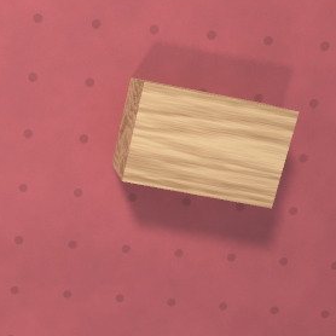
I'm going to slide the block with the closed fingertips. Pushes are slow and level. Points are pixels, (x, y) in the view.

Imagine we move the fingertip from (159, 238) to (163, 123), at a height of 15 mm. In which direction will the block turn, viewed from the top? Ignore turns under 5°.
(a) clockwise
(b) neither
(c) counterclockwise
a
